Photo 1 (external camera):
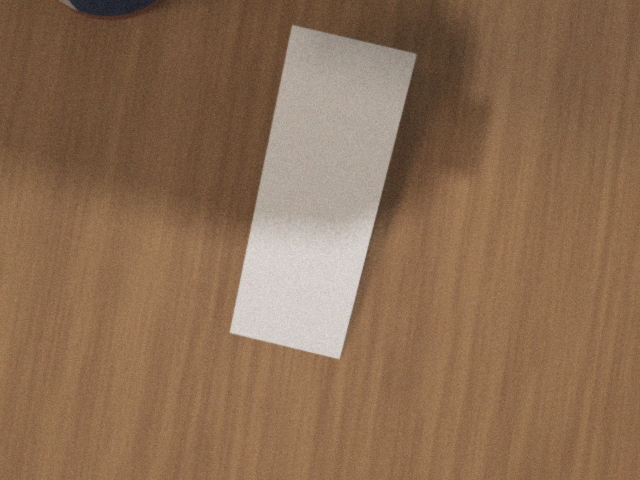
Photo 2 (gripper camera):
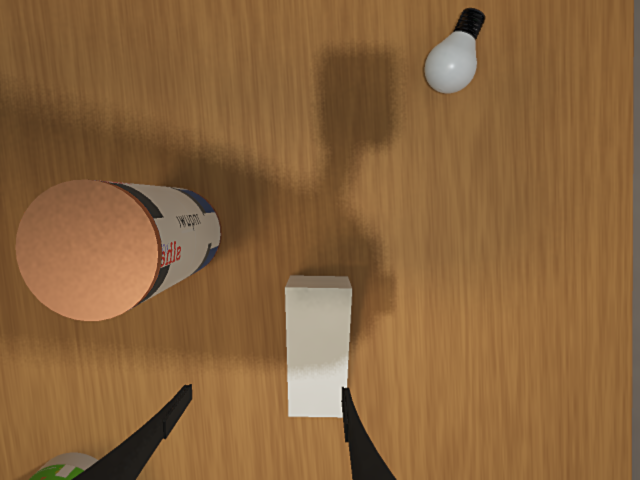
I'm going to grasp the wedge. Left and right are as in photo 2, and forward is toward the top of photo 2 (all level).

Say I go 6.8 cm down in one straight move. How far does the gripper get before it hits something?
All the way
